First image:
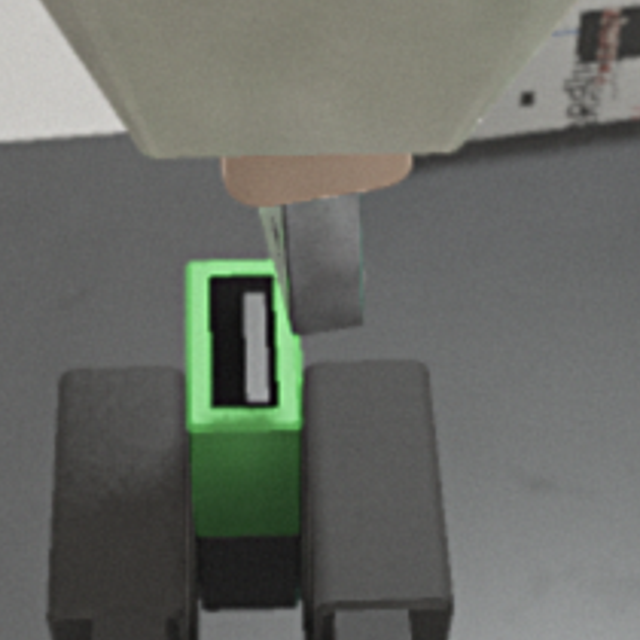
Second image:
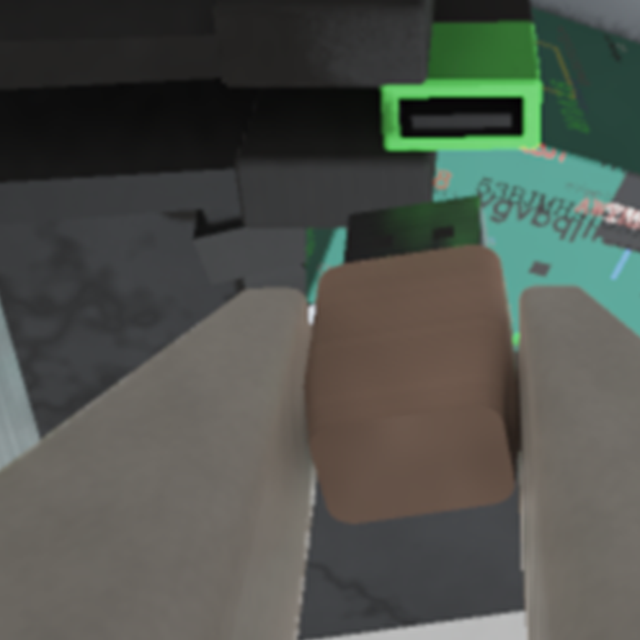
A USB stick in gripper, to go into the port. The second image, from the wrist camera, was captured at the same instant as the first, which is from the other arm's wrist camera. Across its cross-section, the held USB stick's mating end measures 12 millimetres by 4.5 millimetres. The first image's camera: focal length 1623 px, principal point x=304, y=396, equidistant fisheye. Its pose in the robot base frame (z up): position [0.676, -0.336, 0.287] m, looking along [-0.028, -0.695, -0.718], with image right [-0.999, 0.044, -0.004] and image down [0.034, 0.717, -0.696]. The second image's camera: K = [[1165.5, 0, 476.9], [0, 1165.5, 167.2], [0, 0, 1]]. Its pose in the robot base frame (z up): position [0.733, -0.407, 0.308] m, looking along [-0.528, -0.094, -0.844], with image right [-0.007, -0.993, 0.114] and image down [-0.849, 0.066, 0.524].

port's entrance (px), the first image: x=242, y=339
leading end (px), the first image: x=309, y=263
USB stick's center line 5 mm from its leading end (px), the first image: x=305, y=205
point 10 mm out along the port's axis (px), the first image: x=240, y=238
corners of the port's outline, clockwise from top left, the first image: x=207, y=274, x=274, y=272, x=280, y=408, x=208, y=410
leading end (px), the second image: x=417, y=223
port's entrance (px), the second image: x=461, y=117
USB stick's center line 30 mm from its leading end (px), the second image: x=413, y=459
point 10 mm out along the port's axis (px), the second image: x=460, y=173
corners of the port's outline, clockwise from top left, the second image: x=396, y=96, x=525, y=95, x=524, y=138, x=398, y=139
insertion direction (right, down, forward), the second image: [-0.01, -0.54, 0.84]
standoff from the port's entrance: 11.8 mm
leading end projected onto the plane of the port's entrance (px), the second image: x=421, y=154
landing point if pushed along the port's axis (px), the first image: x=306, y=382
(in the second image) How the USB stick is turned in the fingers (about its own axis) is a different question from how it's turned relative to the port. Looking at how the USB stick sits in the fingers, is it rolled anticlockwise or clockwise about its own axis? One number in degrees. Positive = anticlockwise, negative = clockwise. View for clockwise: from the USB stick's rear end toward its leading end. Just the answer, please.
9
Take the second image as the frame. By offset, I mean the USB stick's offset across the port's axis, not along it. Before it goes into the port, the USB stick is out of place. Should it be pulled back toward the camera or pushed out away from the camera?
Pulled back
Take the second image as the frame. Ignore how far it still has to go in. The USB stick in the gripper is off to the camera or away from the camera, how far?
Away from the camera, 4.4 mm.
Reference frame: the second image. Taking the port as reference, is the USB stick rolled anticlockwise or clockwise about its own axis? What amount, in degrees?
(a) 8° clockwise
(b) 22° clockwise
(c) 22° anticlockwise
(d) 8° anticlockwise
d
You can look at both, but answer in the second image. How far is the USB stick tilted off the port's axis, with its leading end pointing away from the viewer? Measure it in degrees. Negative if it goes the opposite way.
3
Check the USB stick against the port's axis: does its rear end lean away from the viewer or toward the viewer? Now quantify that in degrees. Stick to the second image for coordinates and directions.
toward, 3°
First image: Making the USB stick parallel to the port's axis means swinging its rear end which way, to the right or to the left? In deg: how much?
right, 3°
